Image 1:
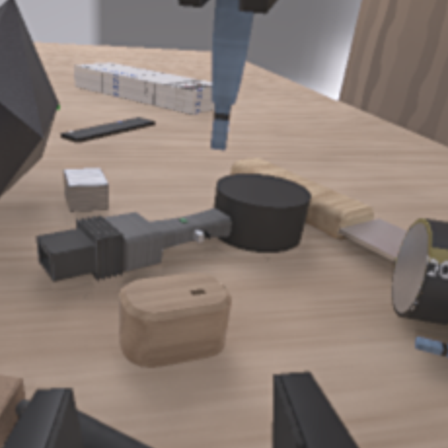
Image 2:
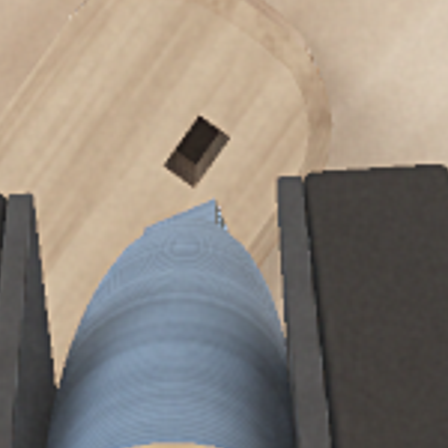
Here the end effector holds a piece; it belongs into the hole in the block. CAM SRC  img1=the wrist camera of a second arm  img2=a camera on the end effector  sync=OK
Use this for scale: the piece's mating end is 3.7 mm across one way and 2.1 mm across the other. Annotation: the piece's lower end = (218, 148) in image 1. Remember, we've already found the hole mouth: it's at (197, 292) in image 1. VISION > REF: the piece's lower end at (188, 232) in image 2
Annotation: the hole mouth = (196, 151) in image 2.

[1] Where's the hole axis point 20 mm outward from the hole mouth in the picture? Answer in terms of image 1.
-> (205, 226)
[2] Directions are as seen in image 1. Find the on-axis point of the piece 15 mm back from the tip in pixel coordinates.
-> (226, 80)
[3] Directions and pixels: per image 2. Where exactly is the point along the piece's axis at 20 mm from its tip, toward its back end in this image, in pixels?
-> (180, 326)
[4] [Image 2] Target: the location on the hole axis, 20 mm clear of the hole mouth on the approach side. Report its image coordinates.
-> (192, 202)
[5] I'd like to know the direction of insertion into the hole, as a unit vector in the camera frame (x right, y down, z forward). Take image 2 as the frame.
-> [0.02, 0.02, 1.00]
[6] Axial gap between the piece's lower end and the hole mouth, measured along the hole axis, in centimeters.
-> 3.93 cm
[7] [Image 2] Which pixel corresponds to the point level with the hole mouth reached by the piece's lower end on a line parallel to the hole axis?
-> (197, 123)
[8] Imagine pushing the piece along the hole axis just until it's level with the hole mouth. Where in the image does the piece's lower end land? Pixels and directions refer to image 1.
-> (201, 289)
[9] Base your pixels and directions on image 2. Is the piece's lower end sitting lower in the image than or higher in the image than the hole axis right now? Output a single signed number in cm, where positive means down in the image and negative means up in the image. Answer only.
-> -0.19
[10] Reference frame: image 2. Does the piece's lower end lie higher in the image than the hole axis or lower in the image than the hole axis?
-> Higher
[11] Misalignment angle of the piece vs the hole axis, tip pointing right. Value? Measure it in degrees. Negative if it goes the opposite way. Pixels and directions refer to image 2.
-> 0
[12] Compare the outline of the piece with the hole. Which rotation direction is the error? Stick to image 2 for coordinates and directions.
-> Clockwise
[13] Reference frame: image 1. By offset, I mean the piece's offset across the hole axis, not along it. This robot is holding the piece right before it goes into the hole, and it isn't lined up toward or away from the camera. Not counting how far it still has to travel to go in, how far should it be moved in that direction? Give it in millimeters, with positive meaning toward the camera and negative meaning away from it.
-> +1.6 mm
